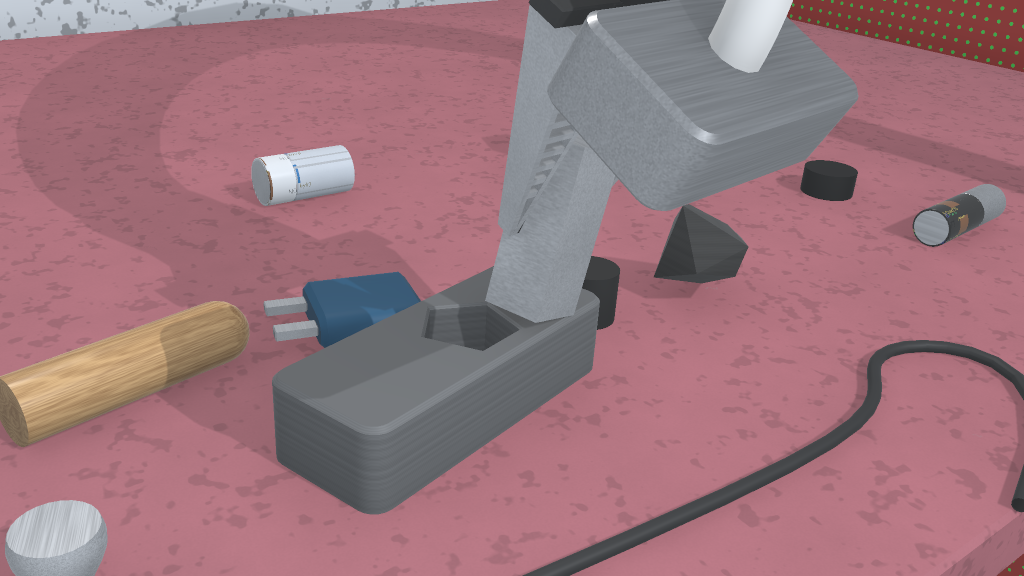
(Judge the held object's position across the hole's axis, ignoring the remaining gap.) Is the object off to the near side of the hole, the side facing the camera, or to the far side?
far
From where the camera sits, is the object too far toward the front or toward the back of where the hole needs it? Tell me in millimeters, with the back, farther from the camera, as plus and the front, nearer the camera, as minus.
+14.6 mm
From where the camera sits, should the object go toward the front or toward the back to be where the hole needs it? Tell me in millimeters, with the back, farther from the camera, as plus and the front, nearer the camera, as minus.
-14.6 mm
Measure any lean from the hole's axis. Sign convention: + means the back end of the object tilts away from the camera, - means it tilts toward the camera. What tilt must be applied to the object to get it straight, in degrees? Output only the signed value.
-4
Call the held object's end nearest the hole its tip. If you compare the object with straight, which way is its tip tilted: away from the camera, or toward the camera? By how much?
Toward the camera, 4 degrees
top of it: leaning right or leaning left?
right
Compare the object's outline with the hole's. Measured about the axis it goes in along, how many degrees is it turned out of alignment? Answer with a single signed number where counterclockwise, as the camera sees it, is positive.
-8 degrees
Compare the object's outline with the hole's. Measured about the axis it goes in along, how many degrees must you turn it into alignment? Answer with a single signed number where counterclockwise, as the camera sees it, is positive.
+8 degrees
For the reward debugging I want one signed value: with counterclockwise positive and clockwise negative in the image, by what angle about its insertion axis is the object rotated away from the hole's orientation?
-8°
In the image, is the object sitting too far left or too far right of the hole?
Right
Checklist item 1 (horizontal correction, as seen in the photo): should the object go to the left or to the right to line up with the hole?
Left
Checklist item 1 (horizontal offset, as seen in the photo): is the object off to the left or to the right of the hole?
Right
